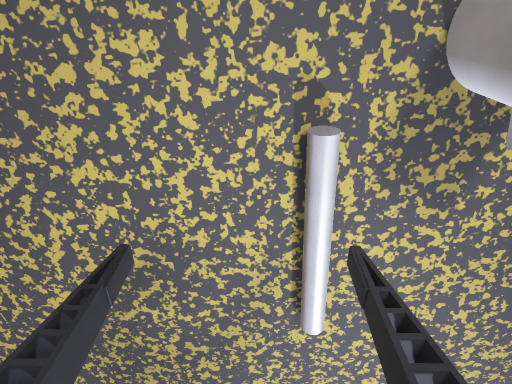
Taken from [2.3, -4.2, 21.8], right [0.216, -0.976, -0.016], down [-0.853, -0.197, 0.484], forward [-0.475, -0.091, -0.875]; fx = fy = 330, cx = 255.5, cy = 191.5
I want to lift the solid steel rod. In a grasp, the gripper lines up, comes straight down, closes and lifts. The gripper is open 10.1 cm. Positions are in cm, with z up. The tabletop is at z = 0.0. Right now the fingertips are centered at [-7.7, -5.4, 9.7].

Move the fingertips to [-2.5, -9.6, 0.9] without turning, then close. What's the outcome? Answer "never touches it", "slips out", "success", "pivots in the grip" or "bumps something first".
never touches it

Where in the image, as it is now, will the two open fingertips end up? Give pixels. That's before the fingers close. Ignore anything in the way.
[248, 115] and [407, 115]
